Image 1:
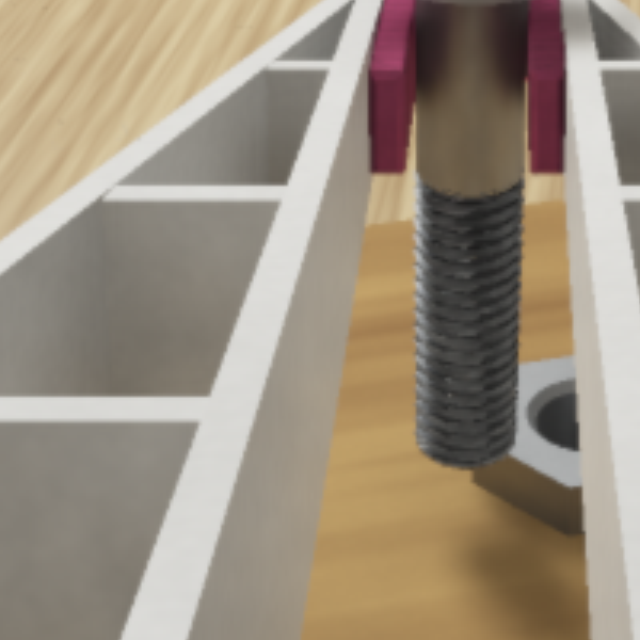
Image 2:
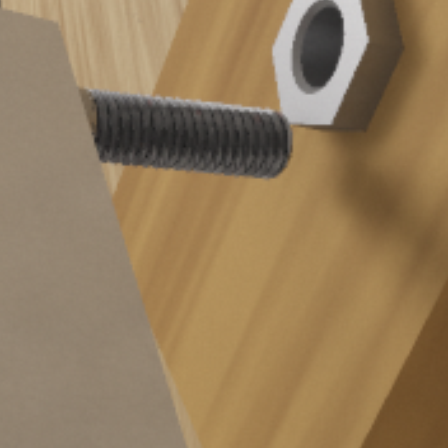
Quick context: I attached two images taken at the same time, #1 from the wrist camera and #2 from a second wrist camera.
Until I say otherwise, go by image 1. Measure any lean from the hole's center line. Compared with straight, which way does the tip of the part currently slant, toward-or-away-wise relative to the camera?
Away from the camera
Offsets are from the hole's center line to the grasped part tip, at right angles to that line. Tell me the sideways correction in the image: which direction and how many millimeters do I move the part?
Right, 10.1 mm
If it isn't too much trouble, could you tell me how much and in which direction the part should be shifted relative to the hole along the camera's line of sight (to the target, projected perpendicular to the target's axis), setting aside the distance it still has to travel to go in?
6.5 mm away from the camera
